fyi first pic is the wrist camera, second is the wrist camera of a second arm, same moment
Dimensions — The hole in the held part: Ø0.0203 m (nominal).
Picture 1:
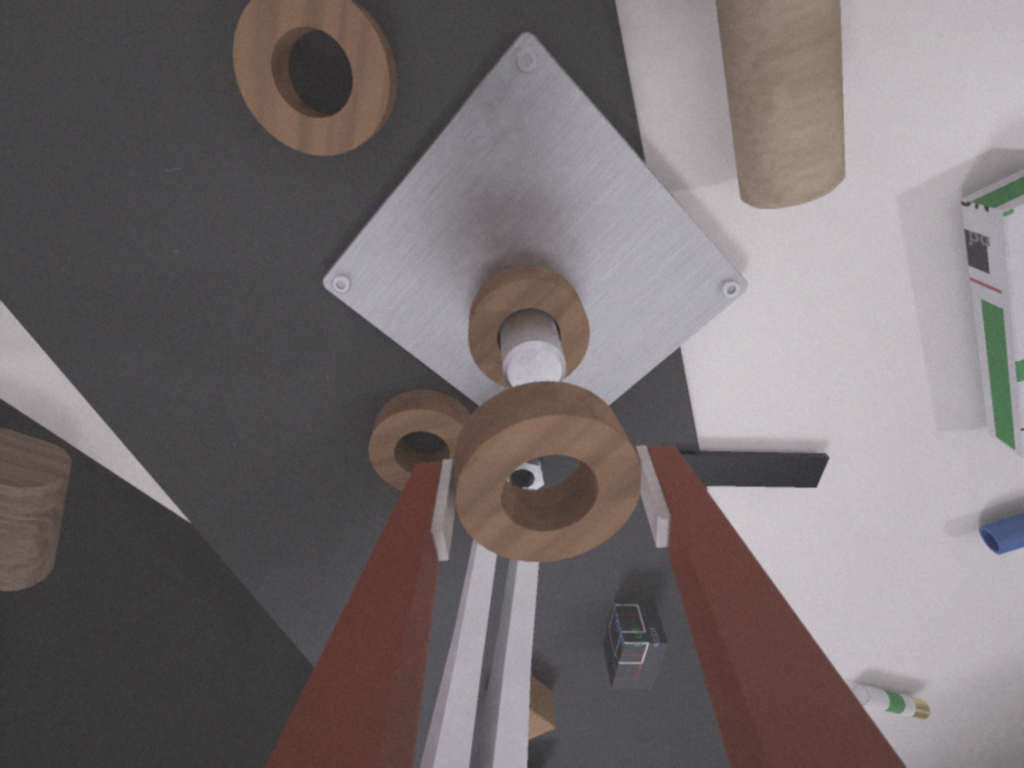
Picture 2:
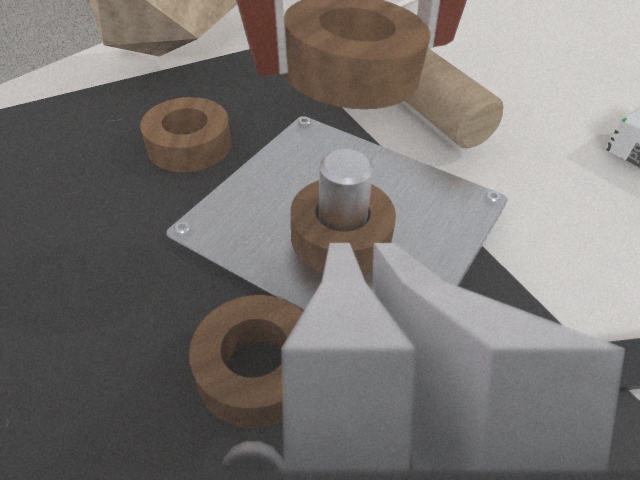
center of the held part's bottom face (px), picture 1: [539, 454]
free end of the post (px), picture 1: [534, 372]
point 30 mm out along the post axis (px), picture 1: [544, 434]
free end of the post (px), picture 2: [346, 163]
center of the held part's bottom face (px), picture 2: [350, 72]
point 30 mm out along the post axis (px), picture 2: [353, 82]
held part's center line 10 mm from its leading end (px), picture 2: [355, 37]
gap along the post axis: 34.9 mm
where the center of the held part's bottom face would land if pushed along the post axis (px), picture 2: [343, 168]
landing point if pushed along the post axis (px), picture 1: [528, 379]
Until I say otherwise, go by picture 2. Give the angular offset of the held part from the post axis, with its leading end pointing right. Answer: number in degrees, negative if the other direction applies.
-3.9
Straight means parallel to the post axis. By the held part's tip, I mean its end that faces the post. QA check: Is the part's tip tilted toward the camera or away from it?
The tip is tilted 1.9° toward the camera.
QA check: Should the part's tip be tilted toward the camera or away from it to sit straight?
The tip should be tilted 1.9° away from the camera.
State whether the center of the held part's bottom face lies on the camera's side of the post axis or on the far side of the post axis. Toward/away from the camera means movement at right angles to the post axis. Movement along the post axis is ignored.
camera's side
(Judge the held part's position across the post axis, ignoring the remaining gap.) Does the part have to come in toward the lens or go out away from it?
out
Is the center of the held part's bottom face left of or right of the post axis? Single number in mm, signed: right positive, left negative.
-0.9
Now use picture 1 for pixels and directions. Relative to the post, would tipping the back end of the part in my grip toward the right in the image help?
No
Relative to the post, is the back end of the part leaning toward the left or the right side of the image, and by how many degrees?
Toward the right side, 4.3 degrees
